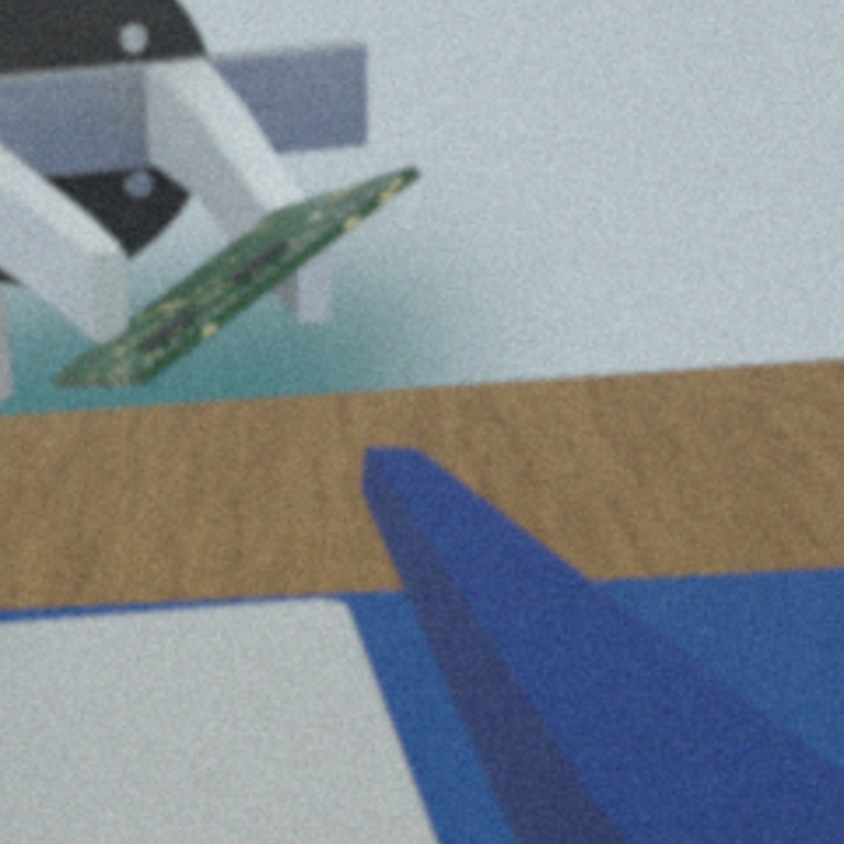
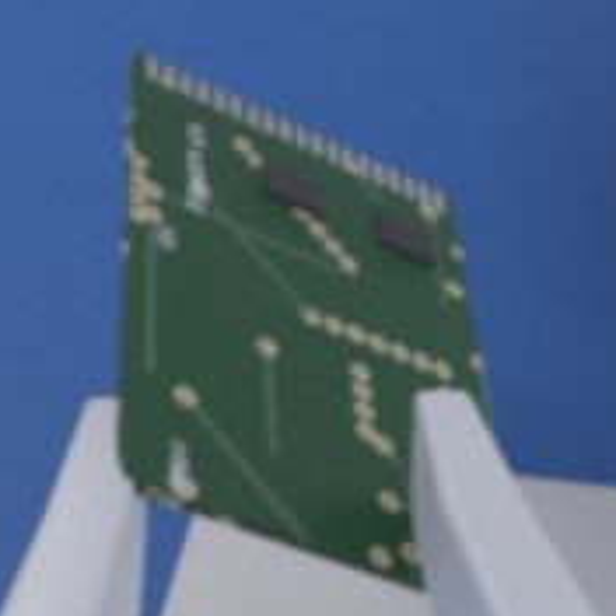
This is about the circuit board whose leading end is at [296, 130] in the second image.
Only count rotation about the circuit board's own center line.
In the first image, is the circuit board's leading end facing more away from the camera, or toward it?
Toward

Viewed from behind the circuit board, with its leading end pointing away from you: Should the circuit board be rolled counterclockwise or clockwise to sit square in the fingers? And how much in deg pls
31° counterclockwise
